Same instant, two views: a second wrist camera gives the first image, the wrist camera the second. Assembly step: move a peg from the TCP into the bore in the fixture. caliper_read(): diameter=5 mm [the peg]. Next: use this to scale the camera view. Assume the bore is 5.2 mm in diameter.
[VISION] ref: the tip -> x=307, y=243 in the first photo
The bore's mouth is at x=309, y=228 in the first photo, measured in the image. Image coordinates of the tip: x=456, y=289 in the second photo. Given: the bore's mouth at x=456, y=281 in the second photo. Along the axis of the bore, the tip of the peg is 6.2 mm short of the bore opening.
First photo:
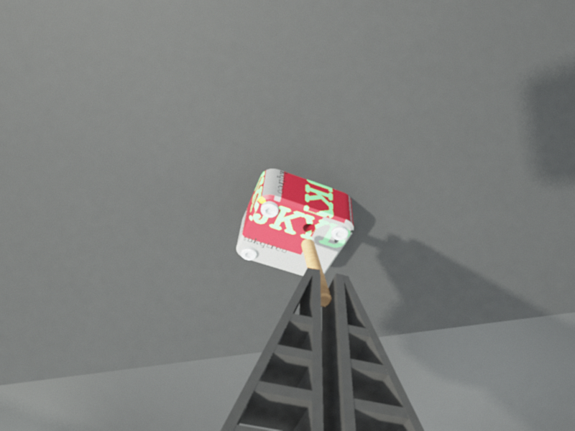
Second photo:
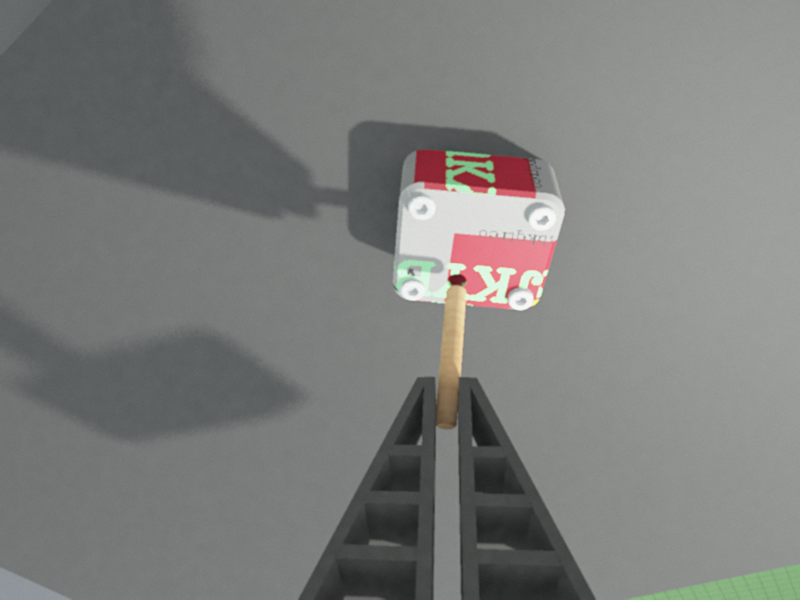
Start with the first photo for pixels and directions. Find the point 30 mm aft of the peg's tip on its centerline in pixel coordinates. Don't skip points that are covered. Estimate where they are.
x=320, y=289
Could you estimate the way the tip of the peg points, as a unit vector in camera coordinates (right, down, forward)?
[-0.09, -0.42, 0.90]
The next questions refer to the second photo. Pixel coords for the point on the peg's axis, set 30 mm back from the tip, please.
x=447, y=400
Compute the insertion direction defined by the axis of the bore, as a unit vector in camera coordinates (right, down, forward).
[0.06, -0.65, 0.76]
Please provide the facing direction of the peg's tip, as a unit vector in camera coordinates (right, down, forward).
[0.12, -0.84, 0.52]
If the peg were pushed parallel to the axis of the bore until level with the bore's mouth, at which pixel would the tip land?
x=456, y=274
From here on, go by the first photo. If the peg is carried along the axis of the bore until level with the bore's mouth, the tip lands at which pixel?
x=308, y=232
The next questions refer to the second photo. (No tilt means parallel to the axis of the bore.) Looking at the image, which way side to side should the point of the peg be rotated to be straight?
Left
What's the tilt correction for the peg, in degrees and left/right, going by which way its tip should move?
5° left
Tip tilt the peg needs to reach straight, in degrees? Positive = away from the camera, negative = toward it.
+17°
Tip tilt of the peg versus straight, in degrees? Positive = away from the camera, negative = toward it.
-17°
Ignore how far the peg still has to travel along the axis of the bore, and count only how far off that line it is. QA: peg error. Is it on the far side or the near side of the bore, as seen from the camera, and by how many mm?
Near side, 2 mm
